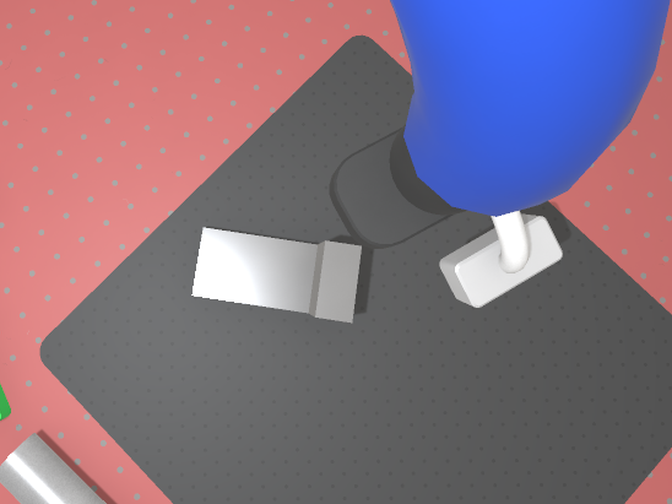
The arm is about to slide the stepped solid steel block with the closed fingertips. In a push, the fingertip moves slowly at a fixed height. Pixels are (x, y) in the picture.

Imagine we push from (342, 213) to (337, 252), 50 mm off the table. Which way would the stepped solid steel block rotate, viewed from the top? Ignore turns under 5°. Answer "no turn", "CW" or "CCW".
CW
